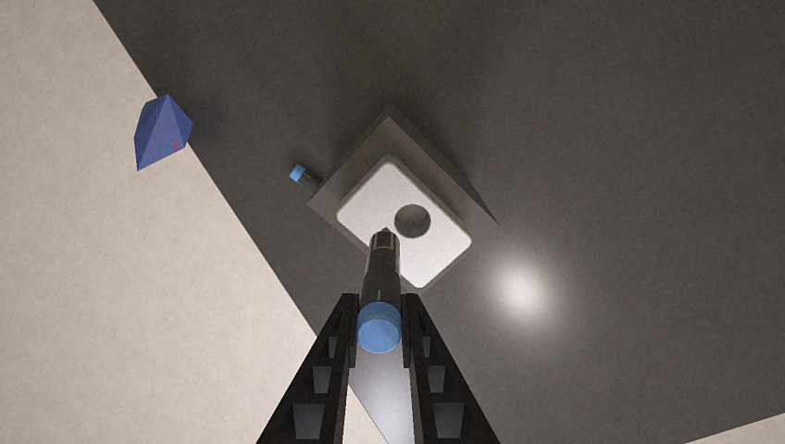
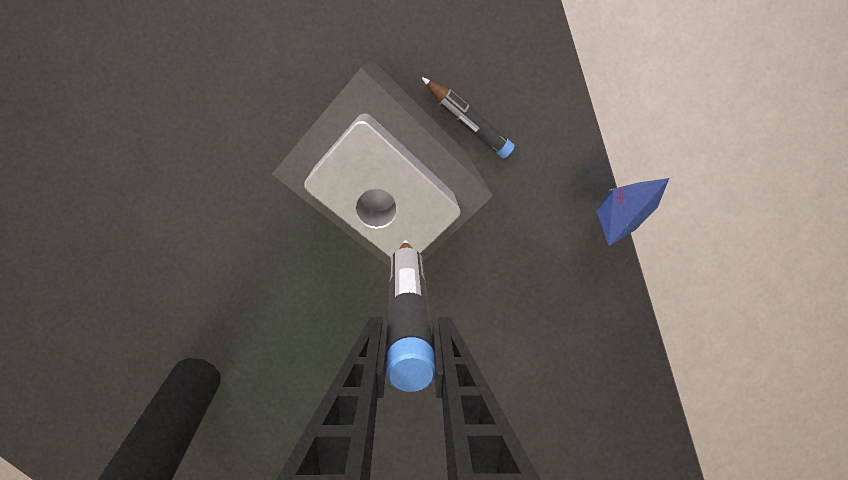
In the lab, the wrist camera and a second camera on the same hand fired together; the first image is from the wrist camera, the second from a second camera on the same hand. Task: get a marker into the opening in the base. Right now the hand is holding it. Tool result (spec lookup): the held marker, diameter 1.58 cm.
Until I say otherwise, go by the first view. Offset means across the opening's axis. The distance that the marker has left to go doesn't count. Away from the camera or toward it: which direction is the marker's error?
Toward the camera.
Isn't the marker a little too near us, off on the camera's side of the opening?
Yes
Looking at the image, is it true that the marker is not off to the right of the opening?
Yes
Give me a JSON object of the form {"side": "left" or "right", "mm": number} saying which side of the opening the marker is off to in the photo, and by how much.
{"side": "left", "mm": 16.4}
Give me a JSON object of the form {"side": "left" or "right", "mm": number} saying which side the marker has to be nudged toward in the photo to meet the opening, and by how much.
{"side": "right", "mm": 16.4}
